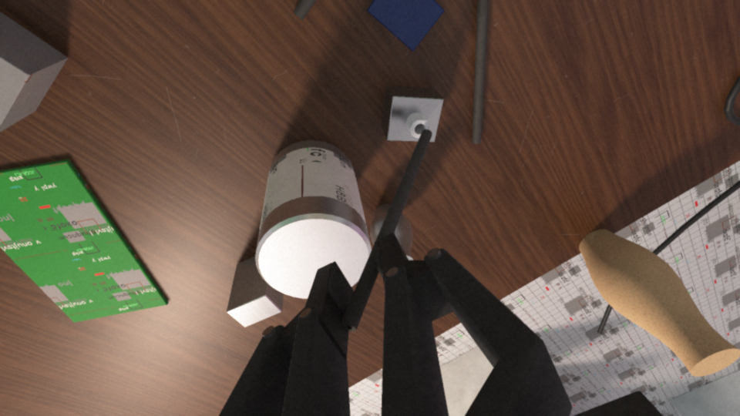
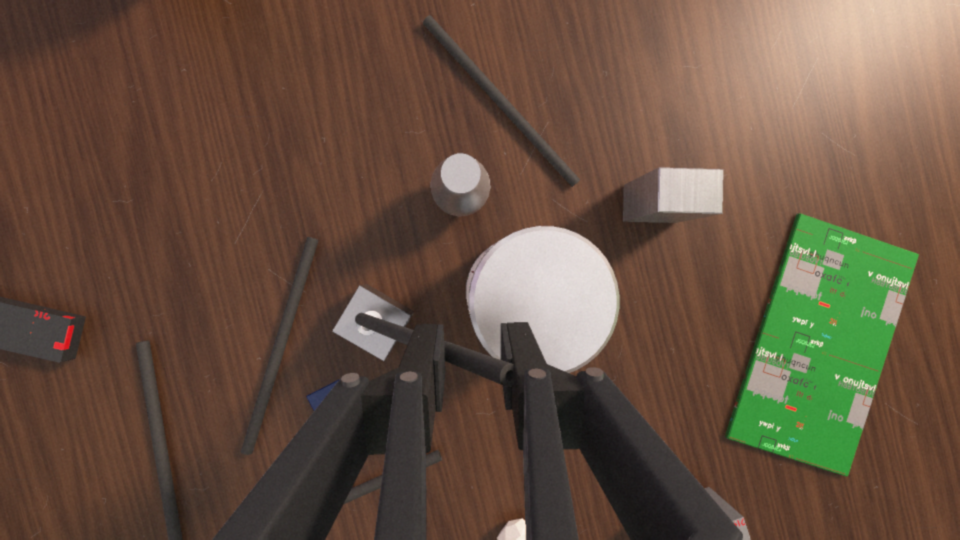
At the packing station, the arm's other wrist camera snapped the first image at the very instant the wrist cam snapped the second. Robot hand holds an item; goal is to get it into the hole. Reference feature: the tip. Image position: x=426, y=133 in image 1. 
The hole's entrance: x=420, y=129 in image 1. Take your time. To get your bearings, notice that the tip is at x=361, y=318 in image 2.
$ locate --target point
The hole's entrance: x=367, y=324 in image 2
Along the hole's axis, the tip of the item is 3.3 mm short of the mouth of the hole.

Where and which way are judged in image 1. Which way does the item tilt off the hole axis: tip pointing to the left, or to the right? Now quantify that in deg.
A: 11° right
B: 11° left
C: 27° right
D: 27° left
C
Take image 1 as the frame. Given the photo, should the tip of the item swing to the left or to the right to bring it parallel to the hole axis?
left
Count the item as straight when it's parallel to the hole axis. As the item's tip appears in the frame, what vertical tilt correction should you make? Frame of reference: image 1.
Tip tilted down
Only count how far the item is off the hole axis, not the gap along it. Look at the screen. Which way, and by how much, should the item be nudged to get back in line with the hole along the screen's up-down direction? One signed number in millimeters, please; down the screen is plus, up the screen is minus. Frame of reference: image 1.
-2.0 mm
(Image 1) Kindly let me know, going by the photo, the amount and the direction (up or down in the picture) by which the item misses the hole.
Down, 2.0 mm
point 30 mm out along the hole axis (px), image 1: x=433, y=150
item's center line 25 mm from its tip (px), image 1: x=417, y=157
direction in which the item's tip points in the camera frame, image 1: [0.33, -0.69, 0.65]
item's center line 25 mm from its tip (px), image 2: x=377, y=325
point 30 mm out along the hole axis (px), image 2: x=354, y=332
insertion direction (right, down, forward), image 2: [-0.05, -0.01, 1.00]
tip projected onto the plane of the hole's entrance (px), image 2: x=362, y=318
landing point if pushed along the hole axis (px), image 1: x=425, y=131
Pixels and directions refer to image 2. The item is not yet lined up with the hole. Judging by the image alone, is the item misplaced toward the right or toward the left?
Toward the left
